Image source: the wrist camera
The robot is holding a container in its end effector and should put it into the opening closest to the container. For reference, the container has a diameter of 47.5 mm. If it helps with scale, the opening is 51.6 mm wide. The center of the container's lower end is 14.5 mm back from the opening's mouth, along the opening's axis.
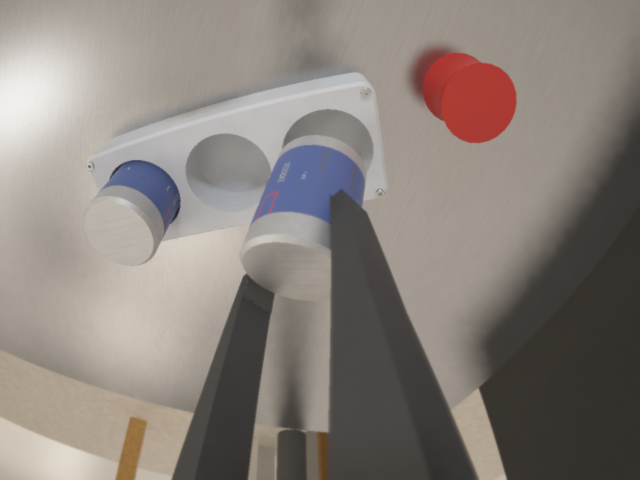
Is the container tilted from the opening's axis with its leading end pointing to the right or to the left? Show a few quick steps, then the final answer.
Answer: Leading end at (321, 169)
50 mm back along its center line: (301, 244)
If it were straight, that would be at (327, 223)
The difference has a component of 29.5 px to the left
At about 2.37 px/mm, that's 29.5 / 2.37 = 12.4 mm
Its tail end leans asin(12.4 / 50) = 14° that way, so its leading end points to the right
Answer: right
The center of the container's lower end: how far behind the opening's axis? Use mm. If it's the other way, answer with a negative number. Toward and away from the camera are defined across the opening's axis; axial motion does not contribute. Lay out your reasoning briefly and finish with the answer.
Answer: Leading end at (321, 169), opening at (327, 153)
Gap along the axis ≈ 14.5 mm
Pushed straight in, it lands at (320, 158)
Its miss has a component of 4.3 px away from the viewer
Scale that way ≈ 1.62 px/mm
Offset = 4.3 / 1.62 = 2.7 mm
Answer: 2.7
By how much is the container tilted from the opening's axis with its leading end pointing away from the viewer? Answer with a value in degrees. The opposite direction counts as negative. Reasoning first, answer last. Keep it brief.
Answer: Leading end at (321, 169)
50 mm back along its center line: (301, 244)
If it were straight, that would be at (327, 223)
The difference has a component of 21.9 px away from the viewer
At about 1.91 px/mm, that's 21.9 / 1.91 = 11.5 mm
Its tail end leans asin(11.5 / 50) = 13° that way, so its leading end points toward the viewer
Answer: -13
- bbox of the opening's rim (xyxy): [282, 109, 373, 192]
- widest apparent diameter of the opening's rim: 92 px
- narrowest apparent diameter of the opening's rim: 83 px
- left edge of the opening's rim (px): (282, 159)
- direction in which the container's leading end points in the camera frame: [0.18, -0.77, 0.61]
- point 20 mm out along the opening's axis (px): (330, 168)
